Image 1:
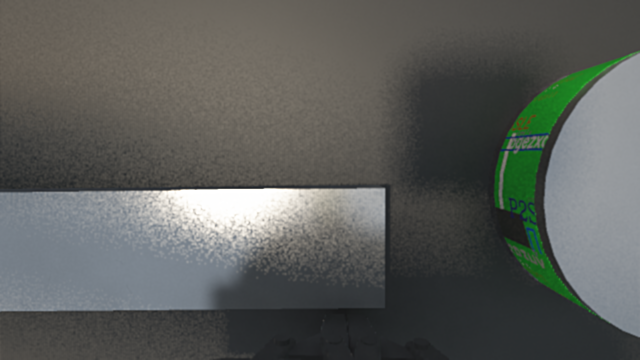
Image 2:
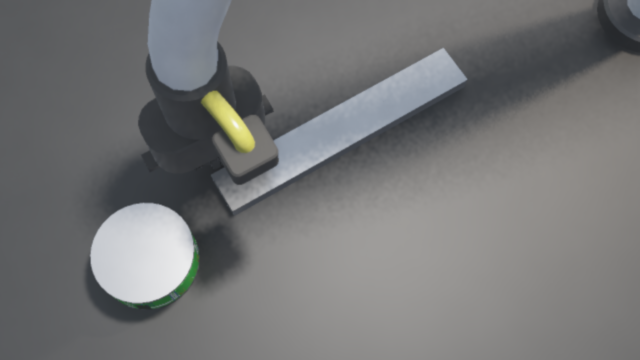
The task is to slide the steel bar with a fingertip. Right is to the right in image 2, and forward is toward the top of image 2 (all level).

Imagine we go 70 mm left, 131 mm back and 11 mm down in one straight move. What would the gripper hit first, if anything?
The steel bar
